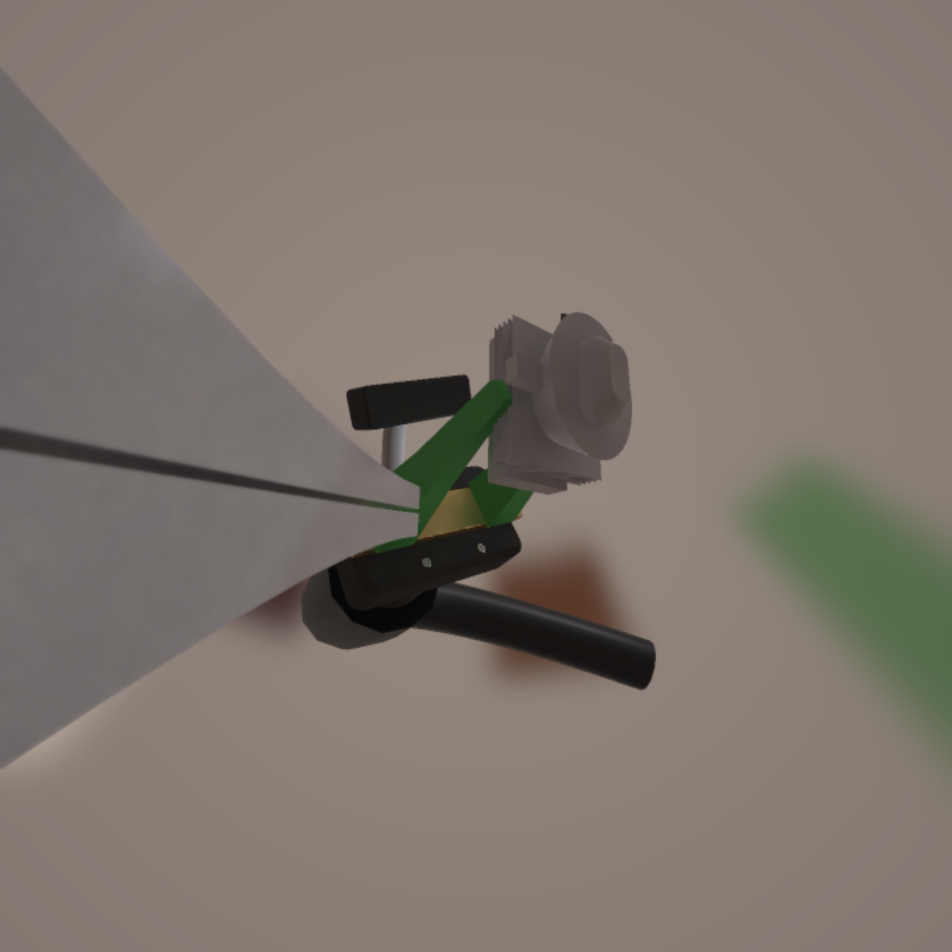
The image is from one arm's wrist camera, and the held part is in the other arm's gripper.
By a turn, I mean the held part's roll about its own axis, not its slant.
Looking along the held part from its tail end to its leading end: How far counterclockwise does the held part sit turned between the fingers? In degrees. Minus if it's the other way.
16

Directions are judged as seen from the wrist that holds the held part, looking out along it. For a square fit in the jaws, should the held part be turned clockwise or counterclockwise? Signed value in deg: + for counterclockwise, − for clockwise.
-16
